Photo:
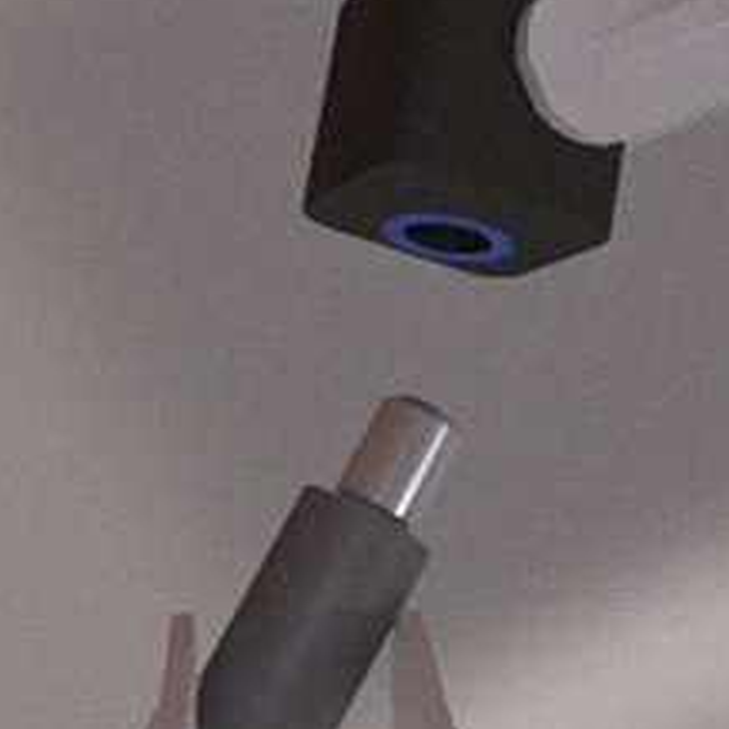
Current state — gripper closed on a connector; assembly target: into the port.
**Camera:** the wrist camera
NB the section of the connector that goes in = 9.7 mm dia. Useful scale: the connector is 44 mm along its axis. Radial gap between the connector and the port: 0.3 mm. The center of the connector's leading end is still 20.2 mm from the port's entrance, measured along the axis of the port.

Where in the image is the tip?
(427, 410)
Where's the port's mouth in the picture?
(447, 238)
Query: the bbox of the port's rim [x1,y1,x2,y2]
[402, 221, 492, 254]
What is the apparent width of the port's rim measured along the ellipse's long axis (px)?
91
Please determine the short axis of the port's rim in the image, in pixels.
30
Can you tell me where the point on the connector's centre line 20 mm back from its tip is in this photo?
(340, 569)
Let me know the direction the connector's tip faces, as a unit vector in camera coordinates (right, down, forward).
[0.48, -0.86, 0.17]
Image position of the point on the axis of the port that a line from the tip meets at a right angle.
(417, 411)
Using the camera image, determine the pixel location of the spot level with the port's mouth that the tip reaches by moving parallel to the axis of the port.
(457, 236)
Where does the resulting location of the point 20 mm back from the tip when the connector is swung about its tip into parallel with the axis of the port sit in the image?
(396, 589)
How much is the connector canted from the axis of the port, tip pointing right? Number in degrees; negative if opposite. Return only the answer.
18
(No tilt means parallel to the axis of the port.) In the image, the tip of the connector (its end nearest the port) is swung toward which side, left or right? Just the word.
right
